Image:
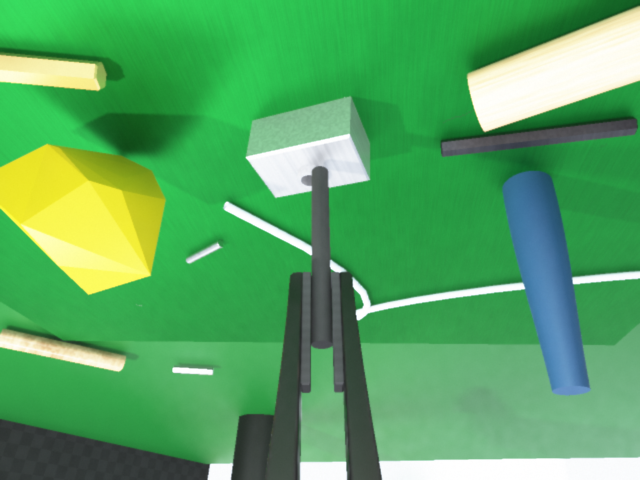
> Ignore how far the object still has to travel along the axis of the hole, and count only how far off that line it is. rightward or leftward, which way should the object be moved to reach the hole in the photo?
leftward
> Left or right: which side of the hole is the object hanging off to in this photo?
right
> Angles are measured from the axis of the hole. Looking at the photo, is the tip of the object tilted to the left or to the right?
To the left.
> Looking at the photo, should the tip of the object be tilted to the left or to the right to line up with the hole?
To the right.
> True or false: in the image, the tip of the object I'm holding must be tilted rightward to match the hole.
True
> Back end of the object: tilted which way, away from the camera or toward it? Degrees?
Toward the camera, 3°
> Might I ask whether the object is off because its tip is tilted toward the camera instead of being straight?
No
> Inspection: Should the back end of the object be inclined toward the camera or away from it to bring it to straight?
The back end should be inclined 3° away from the camera.
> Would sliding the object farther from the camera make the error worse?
No
